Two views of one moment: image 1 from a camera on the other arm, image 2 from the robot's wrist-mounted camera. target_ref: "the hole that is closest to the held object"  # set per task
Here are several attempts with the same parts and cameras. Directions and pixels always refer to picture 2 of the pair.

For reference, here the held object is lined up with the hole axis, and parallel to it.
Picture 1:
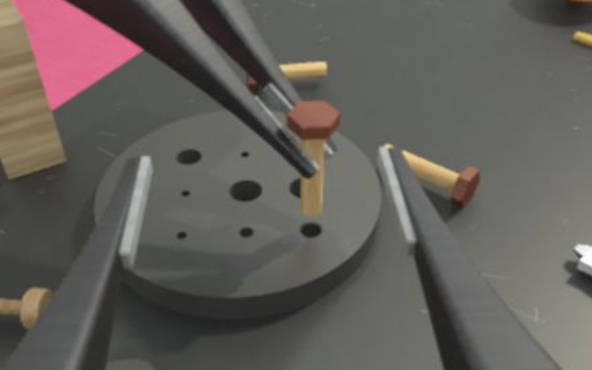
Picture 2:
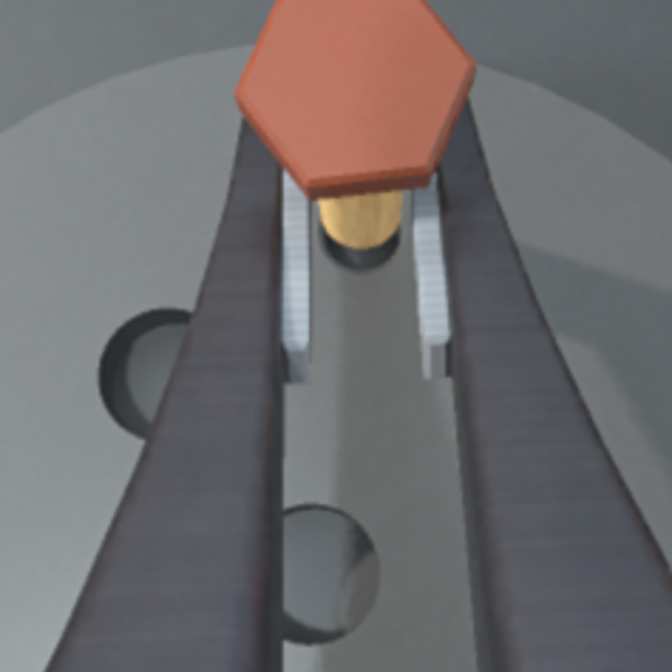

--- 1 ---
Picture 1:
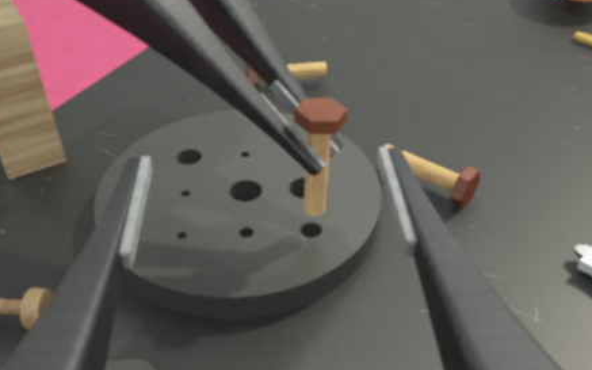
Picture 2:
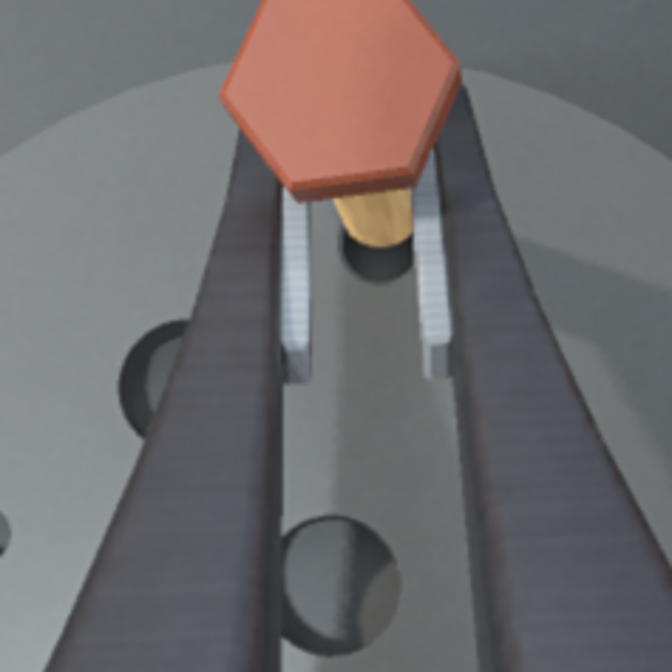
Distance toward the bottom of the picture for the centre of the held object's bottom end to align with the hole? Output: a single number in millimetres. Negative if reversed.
+1
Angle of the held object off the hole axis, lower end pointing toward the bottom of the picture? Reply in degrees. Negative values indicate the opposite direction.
0
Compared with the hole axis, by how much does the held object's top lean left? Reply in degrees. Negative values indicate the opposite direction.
+4
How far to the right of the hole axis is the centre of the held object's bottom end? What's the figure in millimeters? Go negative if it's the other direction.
0

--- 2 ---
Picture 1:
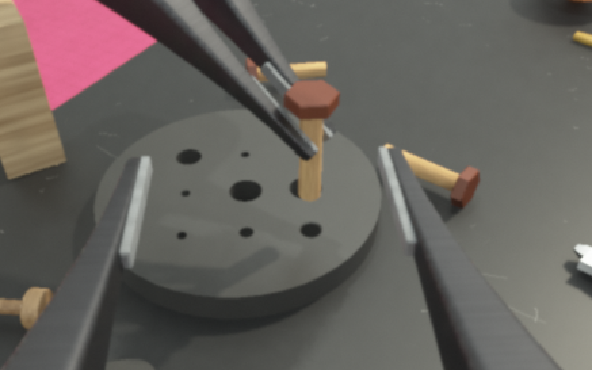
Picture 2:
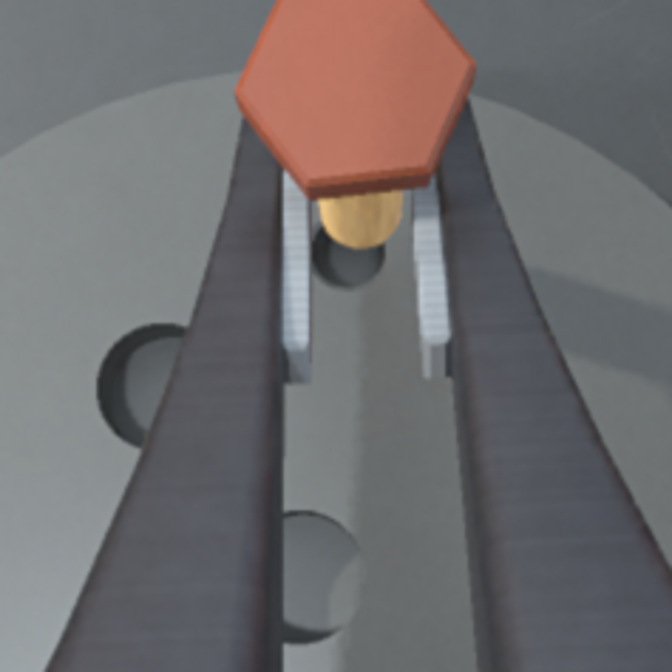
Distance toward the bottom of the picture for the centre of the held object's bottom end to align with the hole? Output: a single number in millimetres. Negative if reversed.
0
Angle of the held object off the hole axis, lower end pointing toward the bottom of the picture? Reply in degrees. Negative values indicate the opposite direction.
0
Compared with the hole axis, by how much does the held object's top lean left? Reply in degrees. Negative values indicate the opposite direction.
0
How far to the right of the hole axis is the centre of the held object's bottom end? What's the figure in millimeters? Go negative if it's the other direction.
+2
